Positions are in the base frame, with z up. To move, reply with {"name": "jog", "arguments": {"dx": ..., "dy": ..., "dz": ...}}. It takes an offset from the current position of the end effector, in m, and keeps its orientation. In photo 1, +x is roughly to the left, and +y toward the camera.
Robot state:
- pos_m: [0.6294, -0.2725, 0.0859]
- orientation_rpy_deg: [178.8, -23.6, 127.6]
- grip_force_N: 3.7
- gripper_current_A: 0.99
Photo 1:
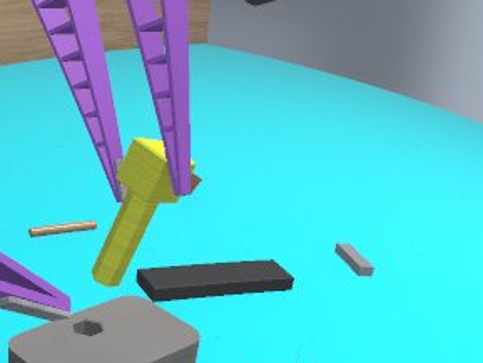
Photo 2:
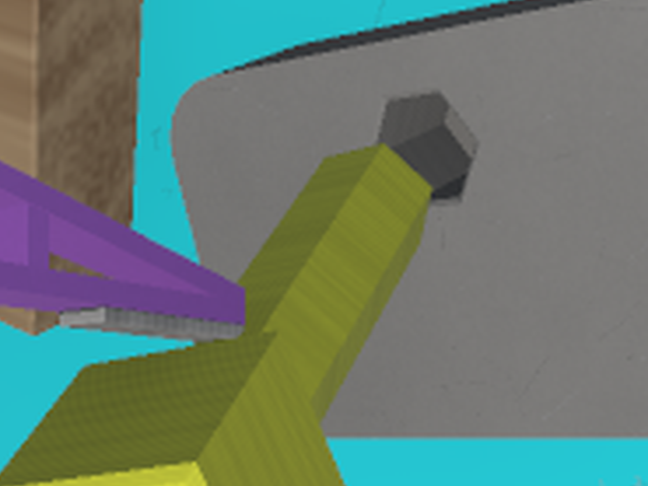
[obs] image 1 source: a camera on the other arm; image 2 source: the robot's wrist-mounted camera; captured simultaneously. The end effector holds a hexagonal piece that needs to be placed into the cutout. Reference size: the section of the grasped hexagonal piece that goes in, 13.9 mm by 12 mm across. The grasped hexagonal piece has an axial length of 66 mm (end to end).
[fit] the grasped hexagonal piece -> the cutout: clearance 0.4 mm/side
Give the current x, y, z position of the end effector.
[0.6294, -0.2725, 0.0859]
